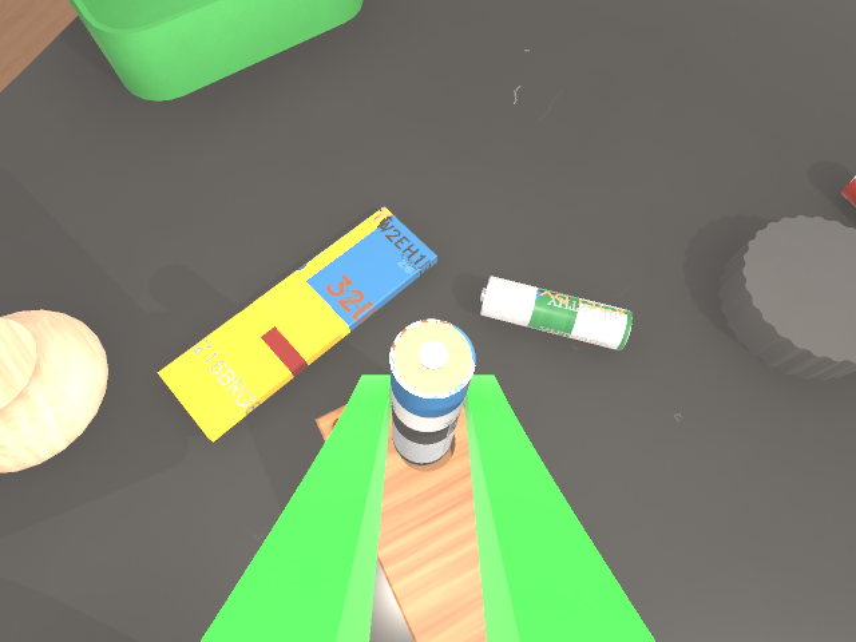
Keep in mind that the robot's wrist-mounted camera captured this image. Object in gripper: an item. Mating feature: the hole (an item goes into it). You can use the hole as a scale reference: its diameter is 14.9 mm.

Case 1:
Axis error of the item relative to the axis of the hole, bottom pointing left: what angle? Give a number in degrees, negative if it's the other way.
1
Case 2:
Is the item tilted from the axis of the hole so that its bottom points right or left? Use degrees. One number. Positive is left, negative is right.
1
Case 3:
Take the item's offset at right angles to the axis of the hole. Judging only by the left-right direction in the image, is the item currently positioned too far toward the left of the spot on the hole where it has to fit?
Yes
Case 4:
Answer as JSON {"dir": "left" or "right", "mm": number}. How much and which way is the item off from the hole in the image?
{"dir": "left", "mm": 1.1}
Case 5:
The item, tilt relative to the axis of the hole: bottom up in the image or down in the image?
Down
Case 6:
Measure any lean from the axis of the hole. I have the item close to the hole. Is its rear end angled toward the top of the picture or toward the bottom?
Top
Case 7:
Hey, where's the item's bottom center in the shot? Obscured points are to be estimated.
(422, 436)
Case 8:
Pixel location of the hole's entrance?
(426, 441)
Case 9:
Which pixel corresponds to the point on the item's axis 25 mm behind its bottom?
(426, 404)
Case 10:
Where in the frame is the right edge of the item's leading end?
(451, 436)
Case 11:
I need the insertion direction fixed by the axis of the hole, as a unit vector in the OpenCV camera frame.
[-0.02, 0.42, 0.91]
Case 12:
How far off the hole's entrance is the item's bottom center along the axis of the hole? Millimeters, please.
Unclear from nearly end-on: about 1 to 16 mm. A look from the side would help.
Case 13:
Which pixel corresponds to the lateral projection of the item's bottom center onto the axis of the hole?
(426, 436)
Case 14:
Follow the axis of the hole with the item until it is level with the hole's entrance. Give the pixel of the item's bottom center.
(421, 441)
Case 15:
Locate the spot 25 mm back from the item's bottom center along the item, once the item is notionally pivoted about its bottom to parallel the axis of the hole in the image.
(423, 407)
